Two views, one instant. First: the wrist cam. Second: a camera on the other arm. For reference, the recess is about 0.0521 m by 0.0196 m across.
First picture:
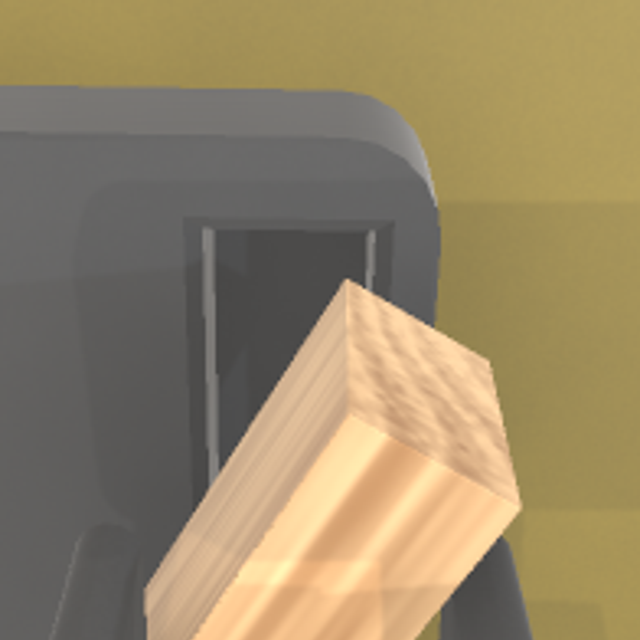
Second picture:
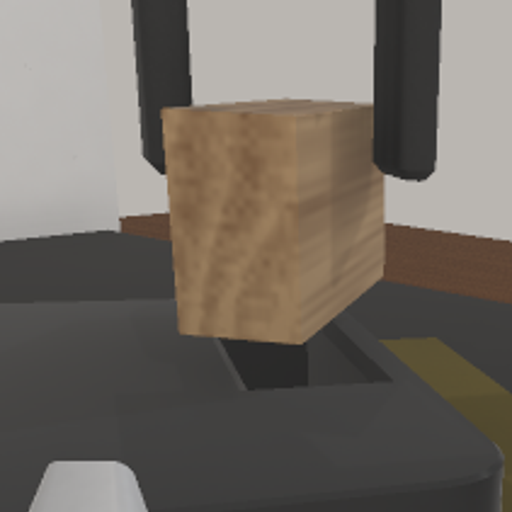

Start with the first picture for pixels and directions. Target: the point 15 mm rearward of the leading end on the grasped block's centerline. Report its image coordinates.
[296, 563]
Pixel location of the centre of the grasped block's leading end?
[299, 491]
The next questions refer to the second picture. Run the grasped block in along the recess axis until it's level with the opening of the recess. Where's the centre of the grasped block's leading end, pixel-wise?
[296, 343]
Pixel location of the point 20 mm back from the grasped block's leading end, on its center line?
[292, 179]
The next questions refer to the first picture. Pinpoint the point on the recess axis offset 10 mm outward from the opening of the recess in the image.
[284, 484]
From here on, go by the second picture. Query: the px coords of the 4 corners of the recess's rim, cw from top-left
[207, 309], [306, 306], [378, 378], [251, 386]
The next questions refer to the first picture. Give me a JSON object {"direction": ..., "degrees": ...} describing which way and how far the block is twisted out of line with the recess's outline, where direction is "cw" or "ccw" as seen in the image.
{"direction": "cw", "degrees": 30}
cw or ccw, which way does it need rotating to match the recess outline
ccw
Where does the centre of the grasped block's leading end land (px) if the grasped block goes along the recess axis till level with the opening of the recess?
[300, 462]
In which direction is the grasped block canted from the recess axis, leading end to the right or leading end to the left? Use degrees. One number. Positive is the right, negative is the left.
+1
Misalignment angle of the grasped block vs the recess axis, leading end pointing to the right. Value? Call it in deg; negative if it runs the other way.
+1
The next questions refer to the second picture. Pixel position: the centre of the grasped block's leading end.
[295, 301]
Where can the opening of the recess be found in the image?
[283, 339]
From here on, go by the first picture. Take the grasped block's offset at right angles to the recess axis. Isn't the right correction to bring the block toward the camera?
Yes
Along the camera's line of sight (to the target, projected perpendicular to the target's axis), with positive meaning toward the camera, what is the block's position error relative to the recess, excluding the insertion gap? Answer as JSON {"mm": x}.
{"mm": -2.6}
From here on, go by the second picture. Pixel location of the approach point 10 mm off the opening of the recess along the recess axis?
[281, 282]
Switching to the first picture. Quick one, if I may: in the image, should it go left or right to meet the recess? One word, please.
left
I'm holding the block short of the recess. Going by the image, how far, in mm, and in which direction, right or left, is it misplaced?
1.8 mm, right
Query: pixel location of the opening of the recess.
[286, 443]
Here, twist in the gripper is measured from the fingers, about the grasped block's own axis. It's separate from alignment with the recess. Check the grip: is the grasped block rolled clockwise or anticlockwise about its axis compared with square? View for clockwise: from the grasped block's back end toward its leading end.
clockwise
